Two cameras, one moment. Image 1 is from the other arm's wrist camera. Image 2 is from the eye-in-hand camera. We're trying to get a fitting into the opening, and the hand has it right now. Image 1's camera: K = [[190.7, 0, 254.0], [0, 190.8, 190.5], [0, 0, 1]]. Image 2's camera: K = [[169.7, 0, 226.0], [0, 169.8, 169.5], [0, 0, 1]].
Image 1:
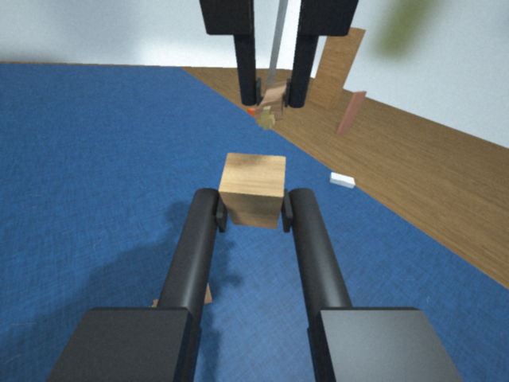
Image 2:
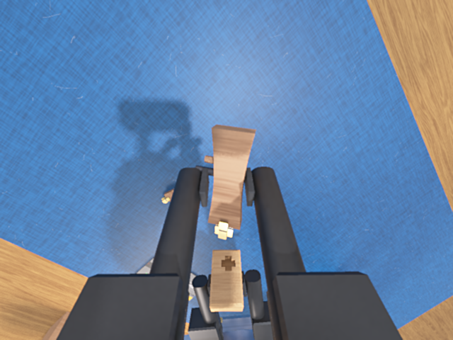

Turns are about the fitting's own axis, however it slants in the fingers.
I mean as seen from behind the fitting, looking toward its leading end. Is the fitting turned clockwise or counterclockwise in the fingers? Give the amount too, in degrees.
13 degrees clockwise
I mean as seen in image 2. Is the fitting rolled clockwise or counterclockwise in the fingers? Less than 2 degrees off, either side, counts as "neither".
Clockwise
